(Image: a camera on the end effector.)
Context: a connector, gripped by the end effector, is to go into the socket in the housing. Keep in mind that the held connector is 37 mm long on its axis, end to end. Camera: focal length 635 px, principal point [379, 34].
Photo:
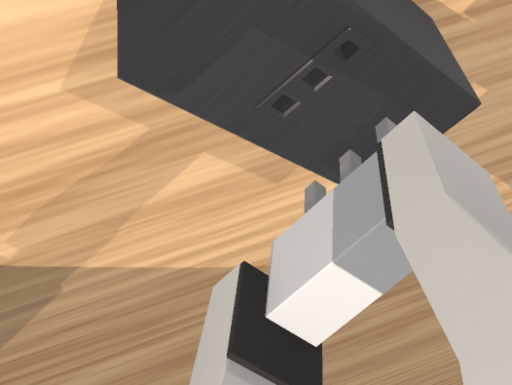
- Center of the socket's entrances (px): [315, 79]
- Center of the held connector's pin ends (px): [350, 157]
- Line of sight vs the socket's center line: 46°
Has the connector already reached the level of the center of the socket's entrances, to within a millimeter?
No
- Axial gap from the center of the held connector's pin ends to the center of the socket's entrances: 31 mm
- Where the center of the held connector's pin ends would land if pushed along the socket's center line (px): [320, 70]
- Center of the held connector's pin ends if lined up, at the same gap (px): [344, 166]
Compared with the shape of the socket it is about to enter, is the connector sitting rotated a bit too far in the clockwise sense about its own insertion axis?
No
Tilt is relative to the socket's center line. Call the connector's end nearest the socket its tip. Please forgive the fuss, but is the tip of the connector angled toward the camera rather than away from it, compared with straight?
No
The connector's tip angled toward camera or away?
away
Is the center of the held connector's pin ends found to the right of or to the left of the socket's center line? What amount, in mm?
Right, 2 mm
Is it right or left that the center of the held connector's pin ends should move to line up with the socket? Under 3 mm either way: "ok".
ok
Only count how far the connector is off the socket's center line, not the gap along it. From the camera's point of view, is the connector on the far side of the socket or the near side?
The near side
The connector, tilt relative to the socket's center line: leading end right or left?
Right
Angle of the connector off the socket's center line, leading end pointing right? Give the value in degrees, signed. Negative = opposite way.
9
